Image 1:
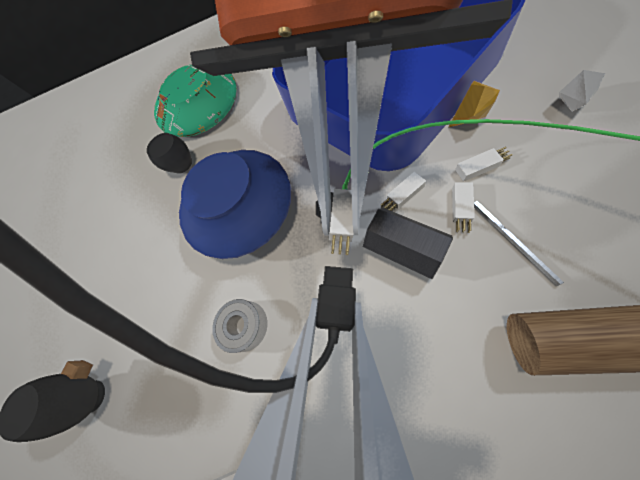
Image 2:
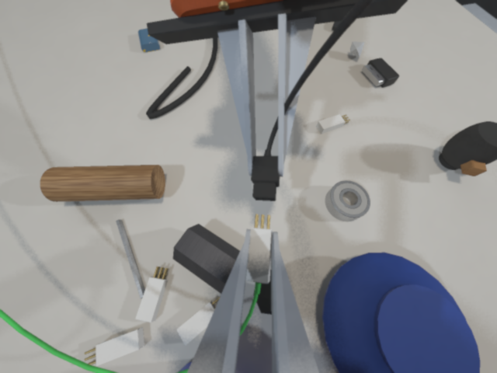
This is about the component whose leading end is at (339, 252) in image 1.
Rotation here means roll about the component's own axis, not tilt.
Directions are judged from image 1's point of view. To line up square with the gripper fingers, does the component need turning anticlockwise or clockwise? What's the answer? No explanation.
Anticlockwise
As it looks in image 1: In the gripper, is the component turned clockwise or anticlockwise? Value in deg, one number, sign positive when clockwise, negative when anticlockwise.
11
